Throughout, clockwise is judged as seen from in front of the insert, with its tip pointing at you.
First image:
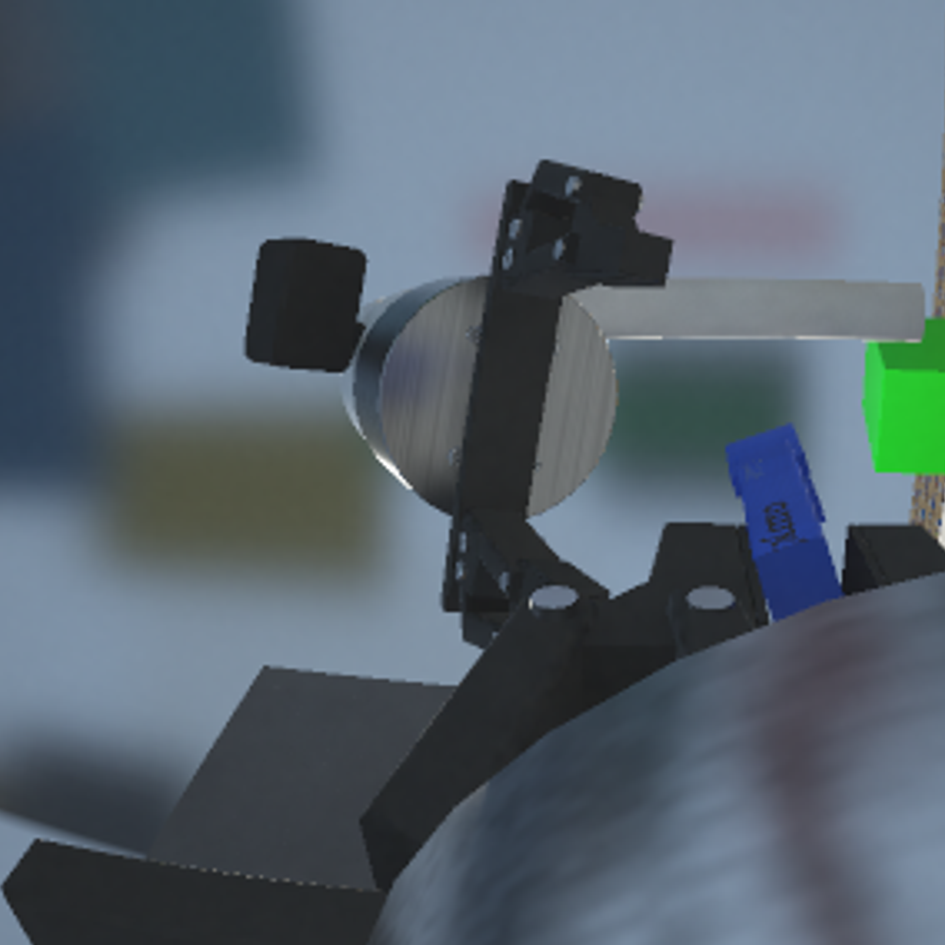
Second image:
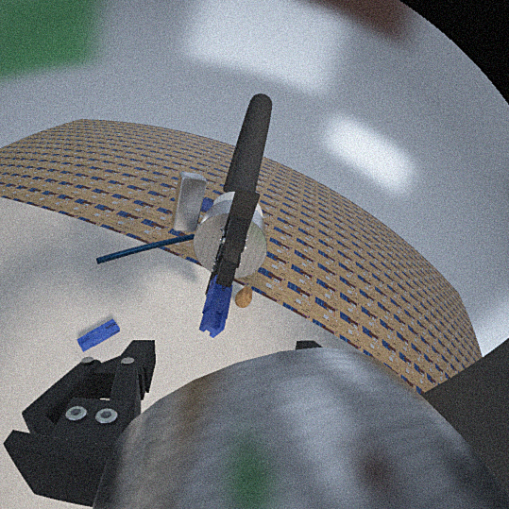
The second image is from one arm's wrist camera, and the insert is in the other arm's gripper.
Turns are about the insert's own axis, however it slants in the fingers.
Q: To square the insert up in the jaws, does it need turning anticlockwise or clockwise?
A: Anticlockwise

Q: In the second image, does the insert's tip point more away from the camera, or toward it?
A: Toward
